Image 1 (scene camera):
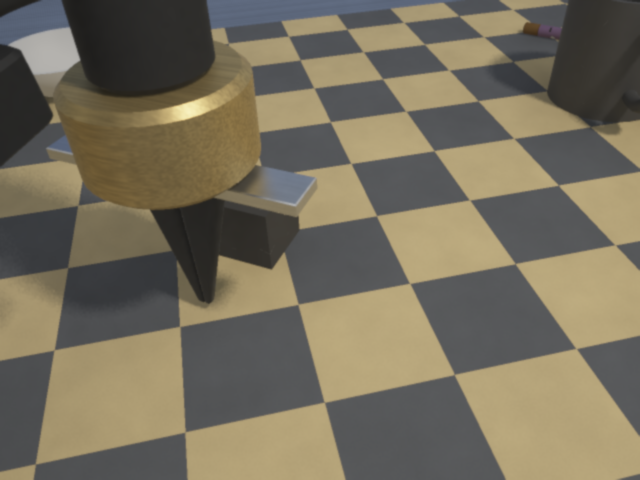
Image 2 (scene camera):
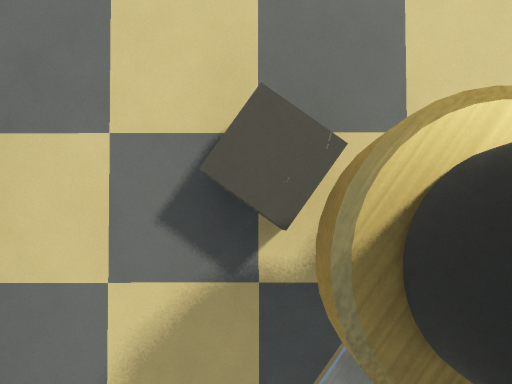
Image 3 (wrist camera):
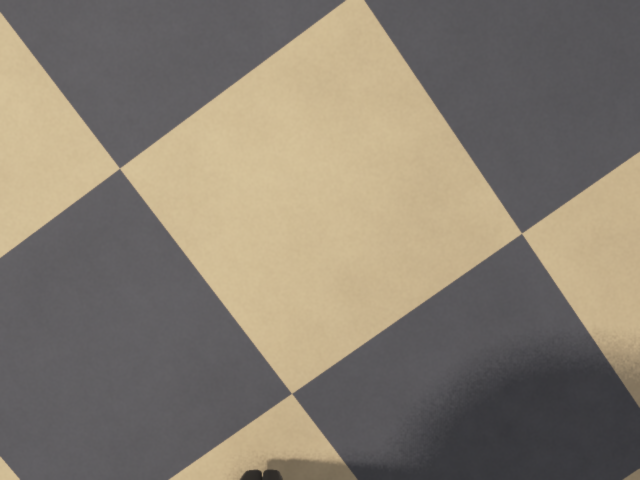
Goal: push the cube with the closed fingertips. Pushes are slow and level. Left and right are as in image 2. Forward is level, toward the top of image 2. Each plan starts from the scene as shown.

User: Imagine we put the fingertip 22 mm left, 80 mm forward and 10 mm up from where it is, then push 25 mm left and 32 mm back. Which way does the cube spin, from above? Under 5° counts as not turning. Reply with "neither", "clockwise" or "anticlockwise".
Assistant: anticlockwise

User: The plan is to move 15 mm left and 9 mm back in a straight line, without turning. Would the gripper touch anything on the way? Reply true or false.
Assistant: false

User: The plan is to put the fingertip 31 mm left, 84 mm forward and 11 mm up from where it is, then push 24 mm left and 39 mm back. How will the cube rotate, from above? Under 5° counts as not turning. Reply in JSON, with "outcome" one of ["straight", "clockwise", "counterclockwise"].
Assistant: {"outcome": "counterclockwise"}

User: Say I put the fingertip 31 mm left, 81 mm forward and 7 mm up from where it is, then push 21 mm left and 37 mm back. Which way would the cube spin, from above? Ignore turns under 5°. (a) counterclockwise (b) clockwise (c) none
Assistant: a

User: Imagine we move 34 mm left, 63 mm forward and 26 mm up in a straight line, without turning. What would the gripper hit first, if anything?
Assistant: The cube

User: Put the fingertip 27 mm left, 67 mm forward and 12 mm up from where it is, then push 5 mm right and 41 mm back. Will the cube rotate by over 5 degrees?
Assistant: Yes.

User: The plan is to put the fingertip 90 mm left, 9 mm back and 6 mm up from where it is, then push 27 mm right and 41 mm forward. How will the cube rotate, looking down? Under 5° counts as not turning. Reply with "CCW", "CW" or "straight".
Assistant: CW

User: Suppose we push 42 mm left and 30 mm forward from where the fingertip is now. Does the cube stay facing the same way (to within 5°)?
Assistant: Yes.

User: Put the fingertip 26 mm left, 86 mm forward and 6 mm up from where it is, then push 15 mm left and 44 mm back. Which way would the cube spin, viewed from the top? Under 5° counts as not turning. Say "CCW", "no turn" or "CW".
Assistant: no turn

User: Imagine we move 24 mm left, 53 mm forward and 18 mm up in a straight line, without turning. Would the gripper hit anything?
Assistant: Yes
